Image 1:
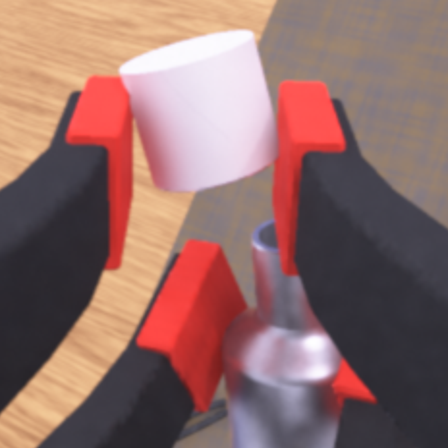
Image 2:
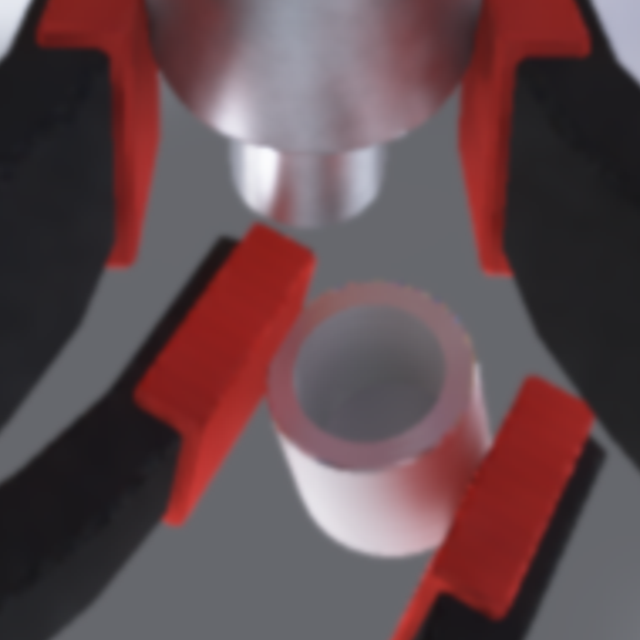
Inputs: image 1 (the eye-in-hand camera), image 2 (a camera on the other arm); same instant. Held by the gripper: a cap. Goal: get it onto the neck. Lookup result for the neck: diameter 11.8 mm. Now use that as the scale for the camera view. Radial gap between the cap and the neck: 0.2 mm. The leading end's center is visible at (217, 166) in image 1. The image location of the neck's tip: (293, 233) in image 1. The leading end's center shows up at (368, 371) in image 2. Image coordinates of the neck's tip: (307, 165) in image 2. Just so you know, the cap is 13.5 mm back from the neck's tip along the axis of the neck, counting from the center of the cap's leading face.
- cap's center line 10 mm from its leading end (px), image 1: (197, 91)
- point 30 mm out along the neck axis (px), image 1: (278, 20)
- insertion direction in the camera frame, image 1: [0.10, 0.94, 0.32]
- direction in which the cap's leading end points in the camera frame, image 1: [0.26, 0.94, 0.23]
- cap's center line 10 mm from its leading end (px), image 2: (386, 431)
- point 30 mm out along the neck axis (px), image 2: (302, 360)
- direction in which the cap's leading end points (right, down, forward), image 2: [-0.18, -0.68, -0.71]
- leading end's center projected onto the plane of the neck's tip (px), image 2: (377, 279)
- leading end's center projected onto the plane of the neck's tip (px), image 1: (226, 261)
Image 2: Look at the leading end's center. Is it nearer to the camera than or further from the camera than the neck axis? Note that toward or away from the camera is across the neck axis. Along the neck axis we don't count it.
nearer
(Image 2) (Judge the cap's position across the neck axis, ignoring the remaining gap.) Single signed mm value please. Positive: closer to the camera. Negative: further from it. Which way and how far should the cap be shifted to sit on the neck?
-9.8
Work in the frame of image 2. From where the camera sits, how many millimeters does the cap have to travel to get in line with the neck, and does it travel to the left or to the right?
5.7 mm, to the left
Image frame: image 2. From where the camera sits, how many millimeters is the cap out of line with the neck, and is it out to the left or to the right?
5.7 mm, to the right
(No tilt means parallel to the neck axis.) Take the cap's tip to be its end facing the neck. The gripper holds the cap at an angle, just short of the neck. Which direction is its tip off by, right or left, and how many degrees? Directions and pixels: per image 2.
Left, 11 degrees
